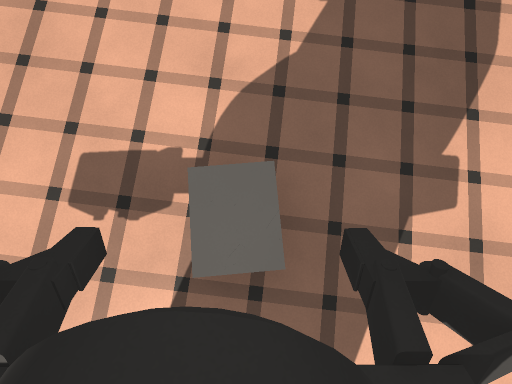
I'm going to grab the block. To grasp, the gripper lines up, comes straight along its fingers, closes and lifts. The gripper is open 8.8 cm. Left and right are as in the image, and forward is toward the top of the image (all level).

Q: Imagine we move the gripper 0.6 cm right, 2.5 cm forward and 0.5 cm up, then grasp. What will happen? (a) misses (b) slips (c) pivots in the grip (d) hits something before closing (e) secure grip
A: a
